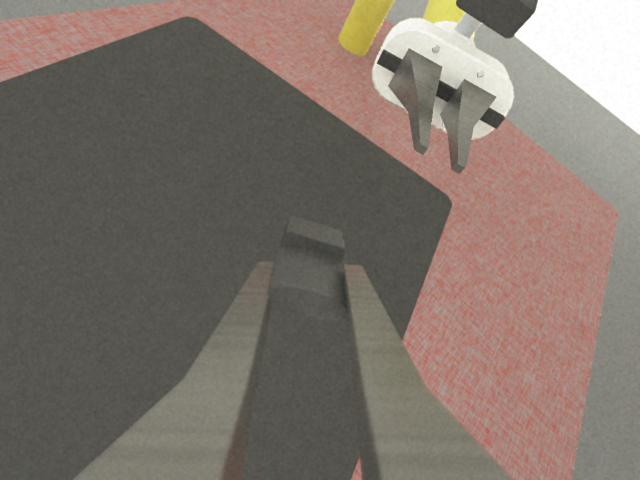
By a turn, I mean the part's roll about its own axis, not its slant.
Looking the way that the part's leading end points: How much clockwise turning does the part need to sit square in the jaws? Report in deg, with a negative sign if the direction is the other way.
-15.8
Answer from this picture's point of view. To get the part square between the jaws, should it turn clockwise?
no
